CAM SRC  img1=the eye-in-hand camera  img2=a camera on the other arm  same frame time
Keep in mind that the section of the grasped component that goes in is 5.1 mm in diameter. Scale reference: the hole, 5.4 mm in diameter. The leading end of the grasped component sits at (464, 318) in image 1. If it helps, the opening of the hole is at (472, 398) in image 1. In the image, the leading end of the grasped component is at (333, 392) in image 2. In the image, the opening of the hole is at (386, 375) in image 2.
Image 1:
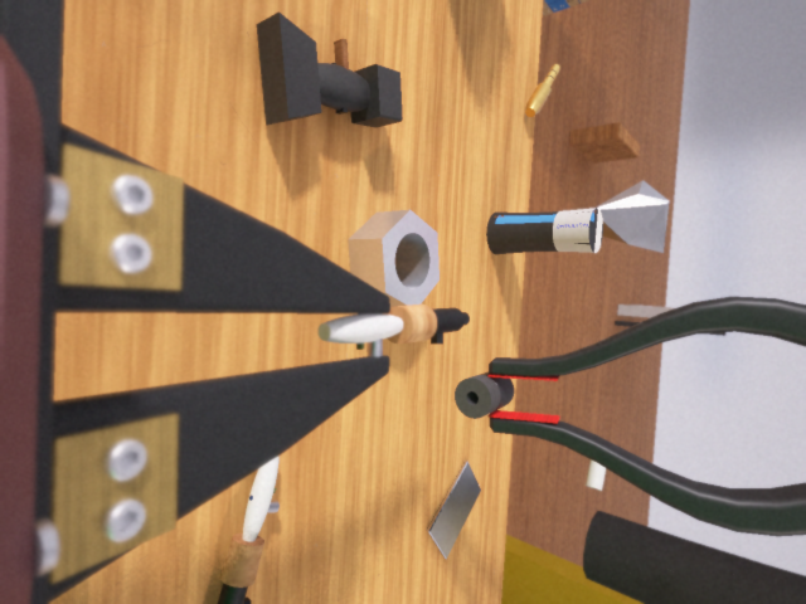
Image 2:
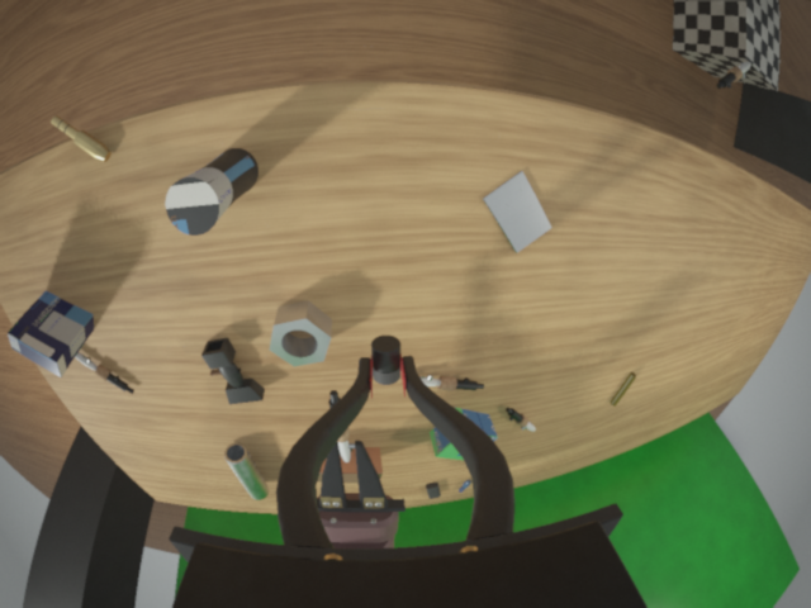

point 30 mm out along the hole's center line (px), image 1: (432, 413)
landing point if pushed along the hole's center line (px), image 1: (477, 317)
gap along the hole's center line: 11.0 mm
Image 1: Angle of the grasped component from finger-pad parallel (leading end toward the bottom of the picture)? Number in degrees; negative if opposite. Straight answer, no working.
-2
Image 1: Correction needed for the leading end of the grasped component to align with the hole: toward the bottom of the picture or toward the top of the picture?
down
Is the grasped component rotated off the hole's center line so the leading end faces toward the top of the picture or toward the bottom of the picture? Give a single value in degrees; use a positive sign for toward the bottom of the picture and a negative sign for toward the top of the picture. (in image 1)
-1
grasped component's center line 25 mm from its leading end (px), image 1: (429, 321)
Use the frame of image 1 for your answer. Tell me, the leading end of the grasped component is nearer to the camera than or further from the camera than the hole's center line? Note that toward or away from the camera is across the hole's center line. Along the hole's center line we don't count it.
nearer
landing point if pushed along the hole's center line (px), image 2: (331, 379)
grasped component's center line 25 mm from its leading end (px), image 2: (338, 419)
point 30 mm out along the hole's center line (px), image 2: (387, 408)
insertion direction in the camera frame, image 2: [0.00, -0.87, -0.50]
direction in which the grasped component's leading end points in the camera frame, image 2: [-0.01, -0.87, -0.49]
